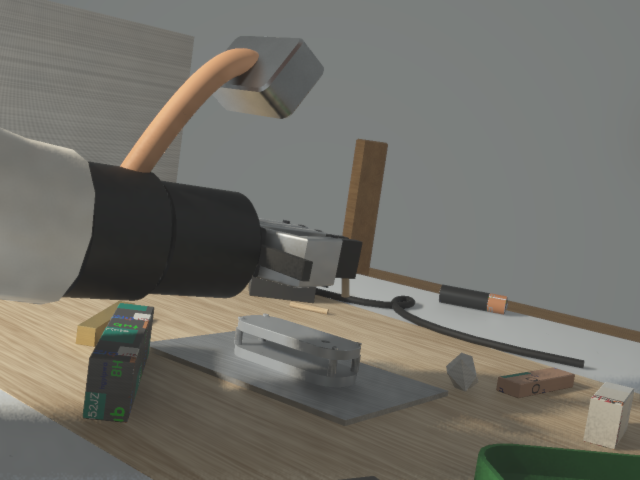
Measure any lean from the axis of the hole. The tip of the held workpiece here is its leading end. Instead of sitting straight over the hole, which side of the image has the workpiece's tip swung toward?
Right
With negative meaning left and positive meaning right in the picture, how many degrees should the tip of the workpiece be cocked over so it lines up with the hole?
-10°
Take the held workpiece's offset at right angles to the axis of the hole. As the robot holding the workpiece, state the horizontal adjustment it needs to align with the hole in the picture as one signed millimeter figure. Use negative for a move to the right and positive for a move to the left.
+8.0 mm
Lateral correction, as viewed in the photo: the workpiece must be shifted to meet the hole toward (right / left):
Left
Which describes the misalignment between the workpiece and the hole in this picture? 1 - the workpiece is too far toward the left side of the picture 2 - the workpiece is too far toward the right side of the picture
2
